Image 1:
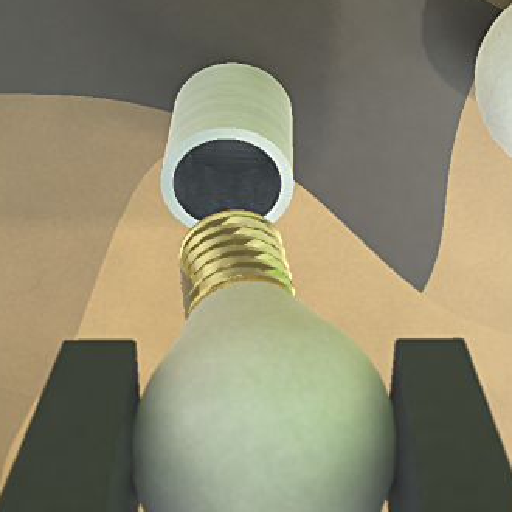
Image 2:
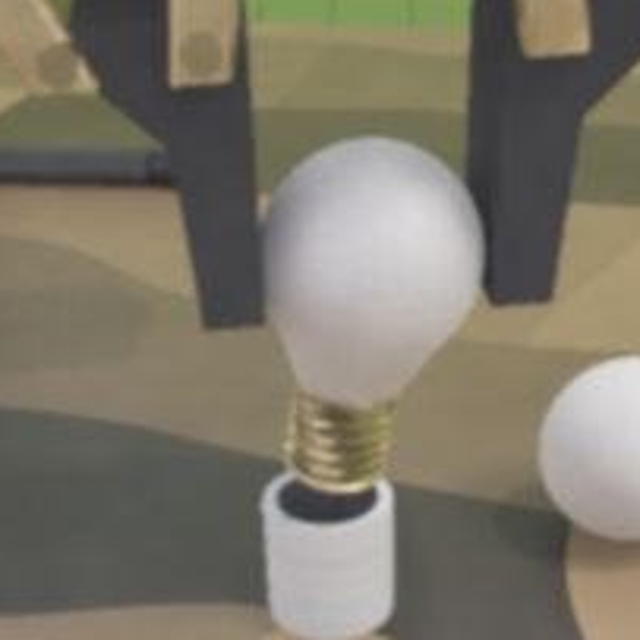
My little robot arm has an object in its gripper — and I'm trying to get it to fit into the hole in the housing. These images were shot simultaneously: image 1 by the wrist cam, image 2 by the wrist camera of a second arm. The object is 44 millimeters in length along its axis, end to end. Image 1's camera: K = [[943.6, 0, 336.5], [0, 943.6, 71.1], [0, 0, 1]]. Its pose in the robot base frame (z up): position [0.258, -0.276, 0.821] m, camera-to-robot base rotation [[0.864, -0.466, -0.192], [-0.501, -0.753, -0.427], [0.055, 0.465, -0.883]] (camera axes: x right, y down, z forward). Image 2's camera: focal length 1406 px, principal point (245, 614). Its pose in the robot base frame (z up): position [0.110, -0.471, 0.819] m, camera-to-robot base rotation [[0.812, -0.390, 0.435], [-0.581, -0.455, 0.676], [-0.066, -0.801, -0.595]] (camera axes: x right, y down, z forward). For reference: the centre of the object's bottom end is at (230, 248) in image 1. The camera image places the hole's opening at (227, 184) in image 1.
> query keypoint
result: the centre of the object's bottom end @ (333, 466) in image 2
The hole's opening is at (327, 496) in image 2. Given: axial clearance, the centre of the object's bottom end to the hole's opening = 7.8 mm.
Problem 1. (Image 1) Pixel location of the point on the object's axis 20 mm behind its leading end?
(251, 363)
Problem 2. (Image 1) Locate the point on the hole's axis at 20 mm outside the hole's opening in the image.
(219, 280)
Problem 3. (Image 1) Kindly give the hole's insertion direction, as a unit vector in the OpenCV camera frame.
[-0.05, -0.47, 0.88]
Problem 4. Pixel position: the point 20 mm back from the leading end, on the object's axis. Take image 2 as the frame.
(356, 335)
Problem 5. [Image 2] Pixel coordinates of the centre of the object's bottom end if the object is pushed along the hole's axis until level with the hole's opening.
(335, 514)
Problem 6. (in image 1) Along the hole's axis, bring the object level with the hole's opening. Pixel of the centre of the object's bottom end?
(232, 213)
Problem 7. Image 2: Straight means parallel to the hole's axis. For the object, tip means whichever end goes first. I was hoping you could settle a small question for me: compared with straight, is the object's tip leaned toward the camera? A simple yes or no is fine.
No
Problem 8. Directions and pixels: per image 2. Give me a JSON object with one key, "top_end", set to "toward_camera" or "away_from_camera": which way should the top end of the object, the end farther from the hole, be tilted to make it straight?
{"top_end": "away_from_camera"}
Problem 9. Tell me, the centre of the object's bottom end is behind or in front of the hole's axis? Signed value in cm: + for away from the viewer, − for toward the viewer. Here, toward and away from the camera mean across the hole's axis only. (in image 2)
-0.48
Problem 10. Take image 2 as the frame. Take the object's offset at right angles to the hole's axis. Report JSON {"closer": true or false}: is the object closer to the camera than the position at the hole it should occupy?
{"closer": true}
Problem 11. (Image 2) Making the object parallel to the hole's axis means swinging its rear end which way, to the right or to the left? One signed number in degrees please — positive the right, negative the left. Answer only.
-10
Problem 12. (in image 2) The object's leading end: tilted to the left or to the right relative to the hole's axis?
Left
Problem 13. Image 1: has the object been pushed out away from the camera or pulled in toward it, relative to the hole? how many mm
pushed out away from the camera, 4.8 mm
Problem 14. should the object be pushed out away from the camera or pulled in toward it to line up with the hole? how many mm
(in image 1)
pulled in toward the camera, 4.8 mm
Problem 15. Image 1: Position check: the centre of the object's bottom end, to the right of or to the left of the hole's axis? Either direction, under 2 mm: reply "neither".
neither
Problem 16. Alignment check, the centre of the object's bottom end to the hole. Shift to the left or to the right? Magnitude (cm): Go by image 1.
0.10 cm left
